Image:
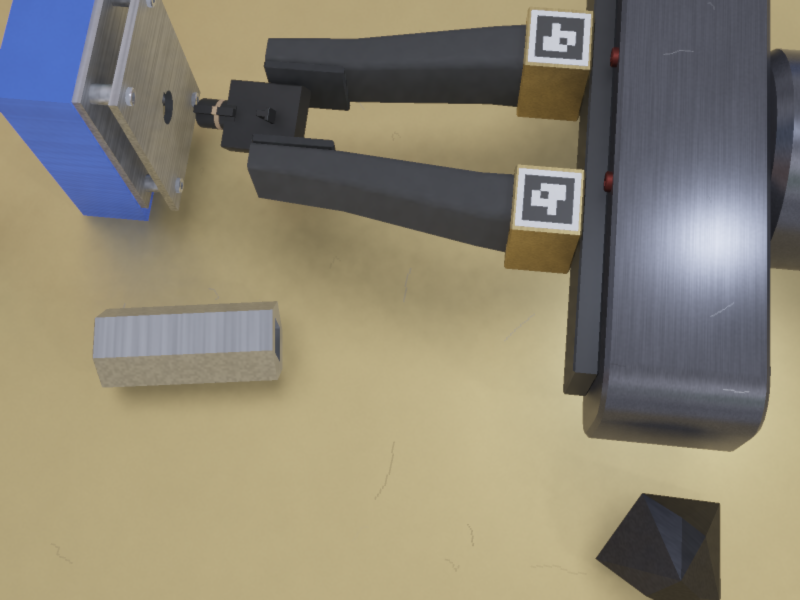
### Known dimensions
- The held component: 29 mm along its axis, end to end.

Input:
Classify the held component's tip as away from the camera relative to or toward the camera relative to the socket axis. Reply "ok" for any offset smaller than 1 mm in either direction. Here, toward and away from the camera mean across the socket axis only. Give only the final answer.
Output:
away
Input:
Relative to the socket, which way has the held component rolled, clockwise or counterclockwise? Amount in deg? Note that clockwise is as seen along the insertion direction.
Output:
counterclockwise, 16.2°
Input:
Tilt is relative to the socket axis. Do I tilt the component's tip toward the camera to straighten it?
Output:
Yes.
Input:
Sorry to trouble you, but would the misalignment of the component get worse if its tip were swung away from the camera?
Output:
Yes
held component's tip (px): (202, 112)
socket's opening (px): (168, 107)
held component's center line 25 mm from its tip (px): (287, 121)
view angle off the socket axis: 73.5°
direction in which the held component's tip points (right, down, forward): [-0.95, -0.14, 0.29]
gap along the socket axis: 8 mm
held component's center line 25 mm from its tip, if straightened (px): (293, 120)
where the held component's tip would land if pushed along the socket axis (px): (172, 110)
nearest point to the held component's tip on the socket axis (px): (198, 109)
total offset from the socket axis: 4 mm
